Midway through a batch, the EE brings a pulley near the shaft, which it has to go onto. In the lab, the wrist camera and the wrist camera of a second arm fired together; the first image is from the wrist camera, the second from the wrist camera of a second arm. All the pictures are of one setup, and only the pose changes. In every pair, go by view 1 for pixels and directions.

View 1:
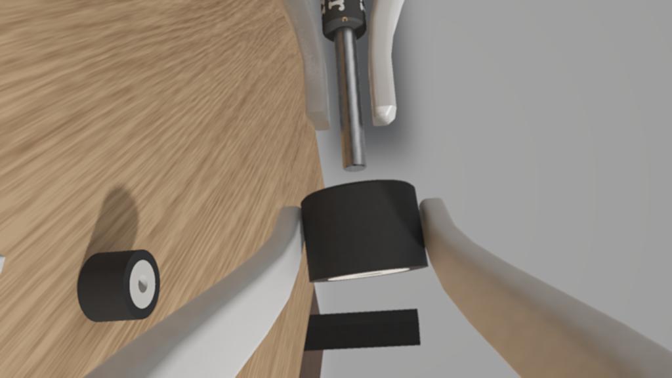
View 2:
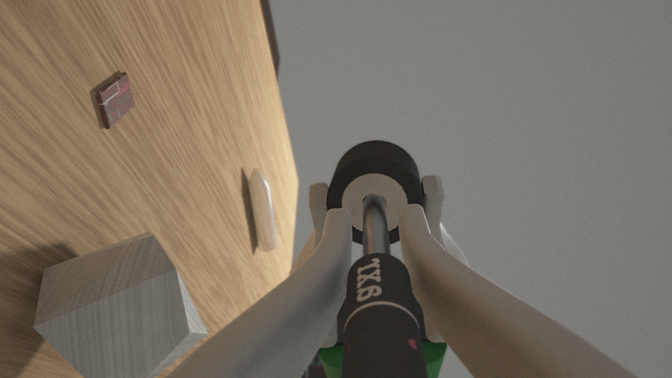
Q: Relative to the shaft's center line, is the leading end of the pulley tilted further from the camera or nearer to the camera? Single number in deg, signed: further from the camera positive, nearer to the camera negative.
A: -1.0
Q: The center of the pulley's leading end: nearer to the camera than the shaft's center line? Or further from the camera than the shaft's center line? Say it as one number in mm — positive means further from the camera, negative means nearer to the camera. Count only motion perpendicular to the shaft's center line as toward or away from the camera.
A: -3
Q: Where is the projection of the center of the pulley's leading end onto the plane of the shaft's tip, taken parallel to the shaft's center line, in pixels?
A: (355, 165)

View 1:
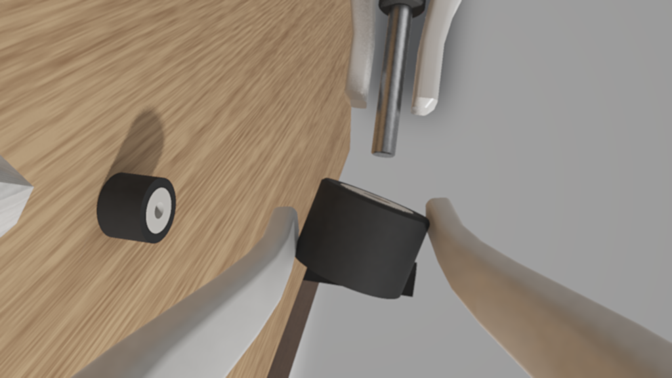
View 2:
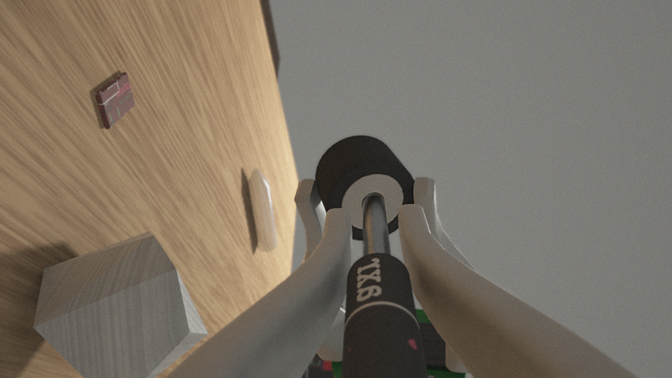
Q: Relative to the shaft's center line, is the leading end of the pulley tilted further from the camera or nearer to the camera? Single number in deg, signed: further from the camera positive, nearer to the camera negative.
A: -9.8
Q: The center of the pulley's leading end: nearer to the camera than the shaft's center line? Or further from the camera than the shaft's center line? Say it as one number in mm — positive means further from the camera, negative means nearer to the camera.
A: -4
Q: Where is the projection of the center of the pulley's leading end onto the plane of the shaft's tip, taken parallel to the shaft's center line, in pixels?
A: (382, 152)

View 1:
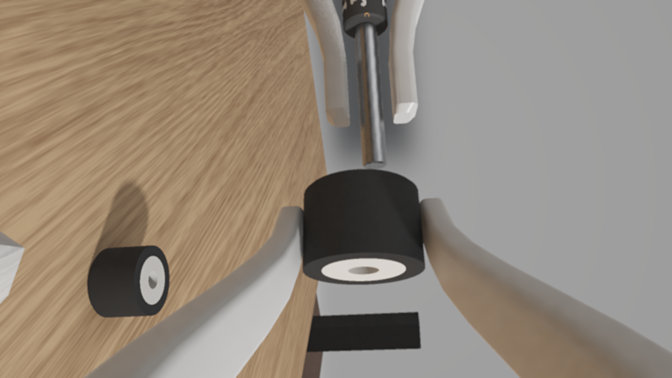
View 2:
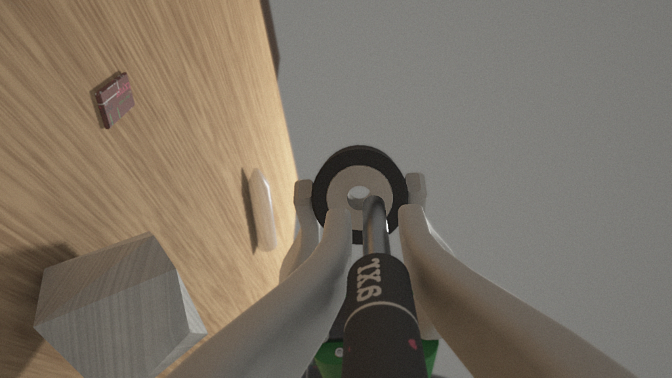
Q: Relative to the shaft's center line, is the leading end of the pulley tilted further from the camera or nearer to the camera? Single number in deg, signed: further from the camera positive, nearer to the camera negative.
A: 10.5
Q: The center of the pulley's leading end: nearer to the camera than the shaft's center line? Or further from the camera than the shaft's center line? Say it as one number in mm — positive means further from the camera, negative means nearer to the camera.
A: 0
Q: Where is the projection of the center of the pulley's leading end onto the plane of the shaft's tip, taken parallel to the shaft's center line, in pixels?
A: (359, 166)

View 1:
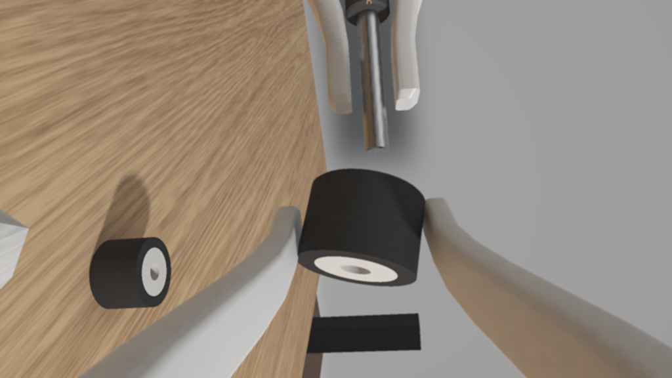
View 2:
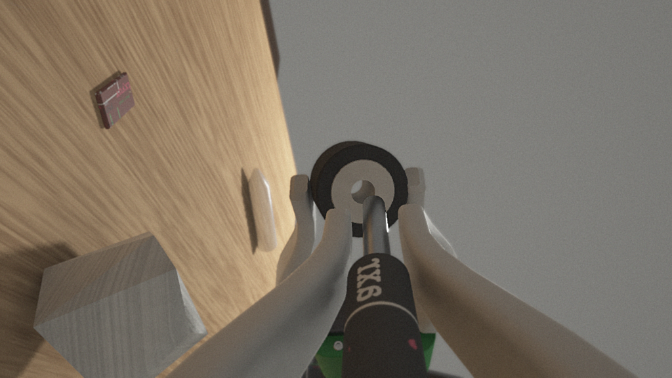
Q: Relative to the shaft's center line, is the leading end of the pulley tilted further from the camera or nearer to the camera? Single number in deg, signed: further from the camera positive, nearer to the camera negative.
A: 10.1
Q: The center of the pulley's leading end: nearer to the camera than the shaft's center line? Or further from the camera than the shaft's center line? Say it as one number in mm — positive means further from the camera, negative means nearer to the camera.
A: 0
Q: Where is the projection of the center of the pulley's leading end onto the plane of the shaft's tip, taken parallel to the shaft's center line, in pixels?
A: (365, 152)

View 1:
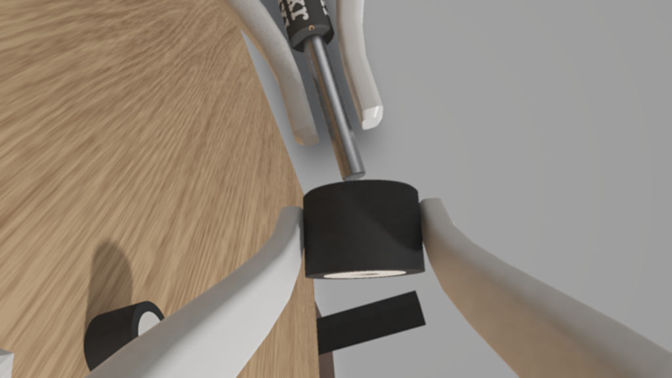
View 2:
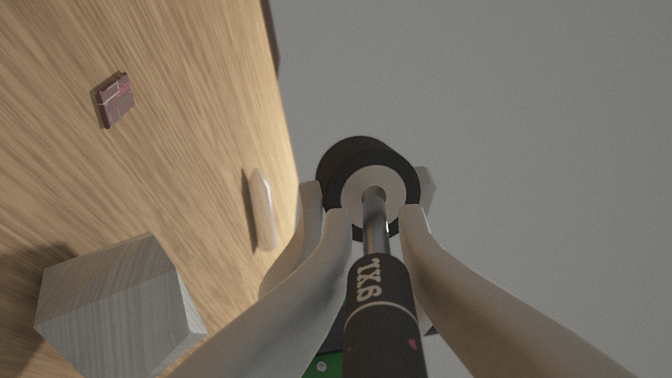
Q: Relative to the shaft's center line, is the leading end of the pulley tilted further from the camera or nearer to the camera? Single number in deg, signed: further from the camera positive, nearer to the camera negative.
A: 1.9
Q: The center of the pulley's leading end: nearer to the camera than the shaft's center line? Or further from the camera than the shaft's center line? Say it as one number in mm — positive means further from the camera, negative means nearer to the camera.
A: 1
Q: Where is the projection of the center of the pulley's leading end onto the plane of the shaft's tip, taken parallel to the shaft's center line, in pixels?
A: (355, 178)

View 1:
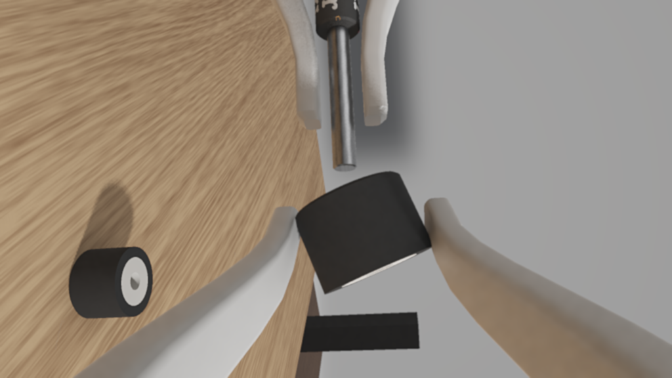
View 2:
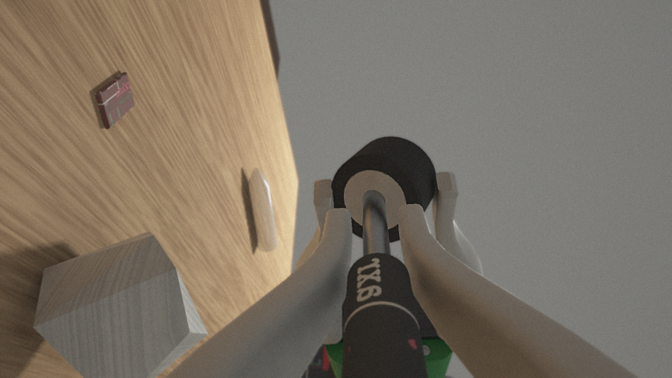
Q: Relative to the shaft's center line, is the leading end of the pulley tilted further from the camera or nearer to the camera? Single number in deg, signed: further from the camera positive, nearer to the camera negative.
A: -1.2
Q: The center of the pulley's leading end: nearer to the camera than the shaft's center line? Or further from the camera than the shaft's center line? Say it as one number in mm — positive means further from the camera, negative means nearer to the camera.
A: -2
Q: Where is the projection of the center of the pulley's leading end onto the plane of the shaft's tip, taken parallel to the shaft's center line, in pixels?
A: (344, 166)
